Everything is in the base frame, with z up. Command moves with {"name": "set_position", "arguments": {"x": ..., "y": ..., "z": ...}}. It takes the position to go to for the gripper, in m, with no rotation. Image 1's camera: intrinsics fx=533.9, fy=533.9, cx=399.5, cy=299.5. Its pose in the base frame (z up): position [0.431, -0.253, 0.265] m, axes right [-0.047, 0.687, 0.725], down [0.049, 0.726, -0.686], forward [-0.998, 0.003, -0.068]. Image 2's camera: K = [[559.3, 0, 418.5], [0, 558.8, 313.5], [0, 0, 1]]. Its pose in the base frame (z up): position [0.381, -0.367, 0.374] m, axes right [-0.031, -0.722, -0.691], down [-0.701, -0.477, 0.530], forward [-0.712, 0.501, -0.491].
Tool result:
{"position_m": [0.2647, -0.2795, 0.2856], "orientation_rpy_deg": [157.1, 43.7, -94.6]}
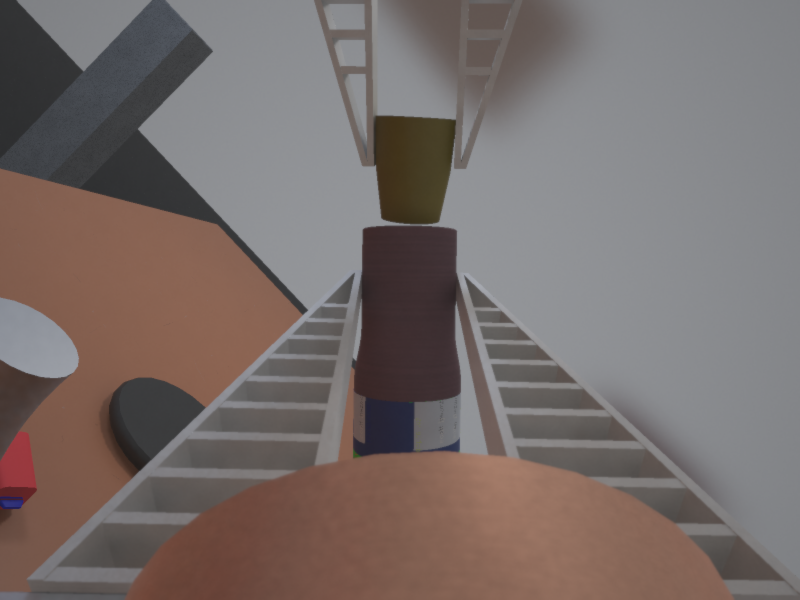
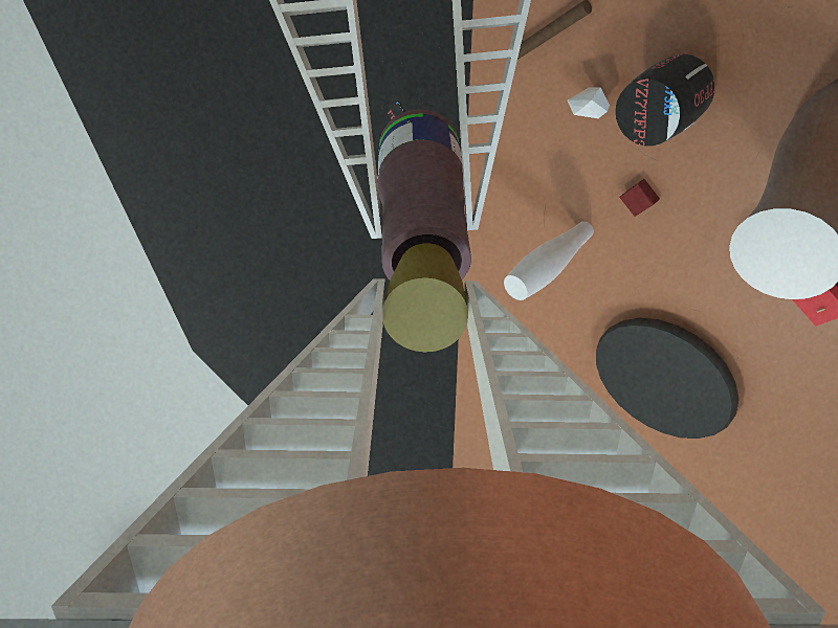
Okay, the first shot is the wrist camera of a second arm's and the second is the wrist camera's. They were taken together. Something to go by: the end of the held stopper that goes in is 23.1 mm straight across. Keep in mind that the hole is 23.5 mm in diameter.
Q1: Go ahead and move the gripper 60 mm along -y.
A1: {"name": "set_position", "arguments": {"x": 0.2647, "y": -0.3395, "z": 0.2856}}
